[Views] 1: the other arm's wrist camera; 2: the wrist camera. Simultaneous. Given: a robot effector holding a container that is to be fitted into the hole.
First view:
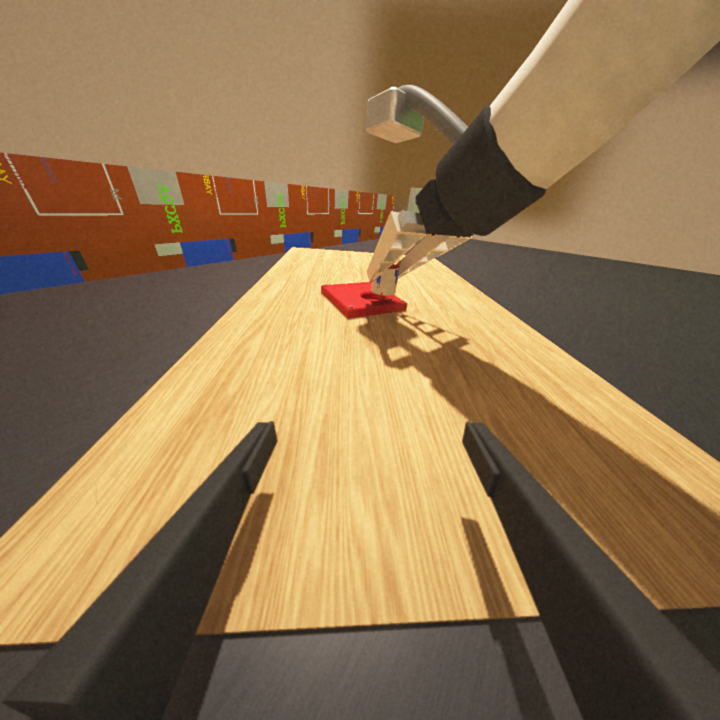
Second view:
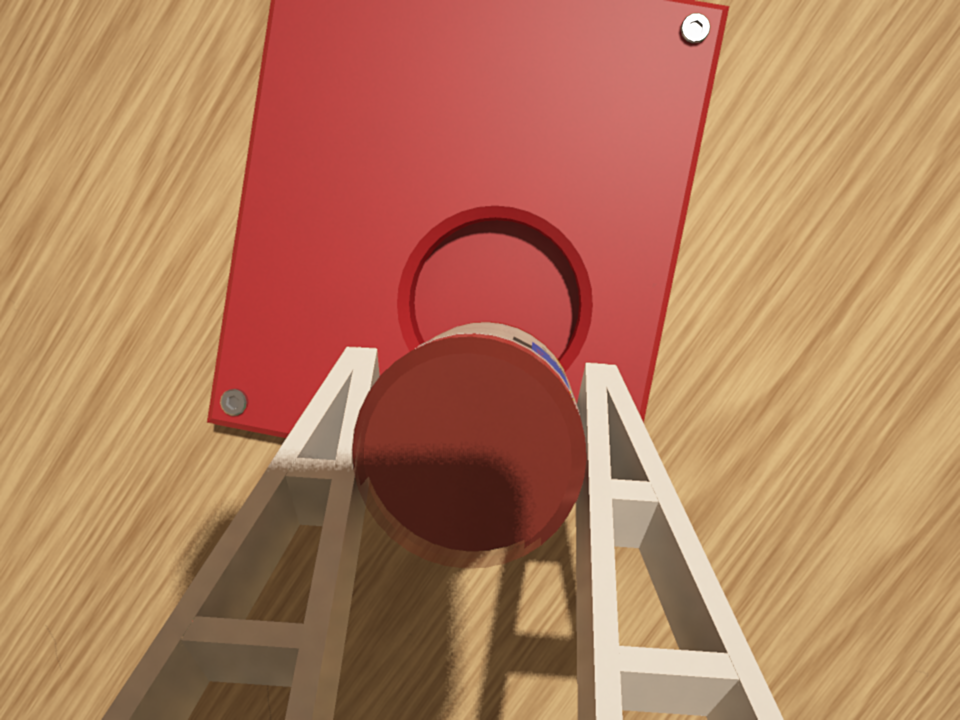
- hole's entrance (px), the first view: (373, 295)
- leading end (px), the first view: (382, 296)
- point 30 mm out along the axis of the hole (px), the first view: (376, 272)
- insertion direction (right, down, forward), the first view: [-0.07, 0.83, 0.55]
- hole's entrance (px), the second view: (494, 304)
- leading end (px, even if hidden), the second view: (487, 405)
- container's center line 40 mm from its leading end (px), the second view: (470, 447)
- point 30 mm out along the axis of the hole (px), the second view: (484, 310)
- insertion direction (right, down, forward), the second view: [0.06, -0.09, 0.99]
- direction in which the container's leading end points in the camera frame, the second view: [0.06, -0.09, 0.99]
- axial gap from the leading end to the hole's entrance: 5 mm
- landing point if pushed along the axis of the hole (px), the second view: (488, 401)
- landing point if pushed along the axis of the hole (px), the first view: (382, 300)
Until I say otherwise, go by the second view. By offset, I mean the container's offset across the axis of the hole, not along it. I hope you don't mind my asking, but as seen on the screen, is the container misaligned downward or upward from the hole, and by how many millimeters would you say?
Downward, 18 mm
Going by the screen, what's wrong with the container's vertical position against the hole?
It's low
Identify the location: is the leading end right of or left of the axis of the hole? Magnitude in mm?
left, 1 mm
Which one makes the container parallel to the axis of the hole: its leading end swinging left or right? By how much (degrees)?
0 degrees
